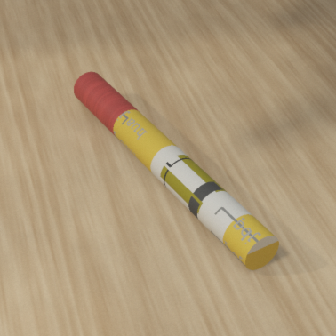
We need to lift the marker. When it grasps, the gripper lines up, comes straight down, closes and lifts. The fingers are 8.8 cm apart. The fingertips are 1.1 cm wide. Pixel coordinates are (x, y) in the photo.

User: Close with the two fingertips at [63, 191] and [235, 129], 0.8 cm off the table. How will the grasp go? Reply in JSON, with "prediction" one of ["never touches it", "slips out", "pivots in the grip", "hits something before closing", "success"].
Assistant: {"prediction": "success"}
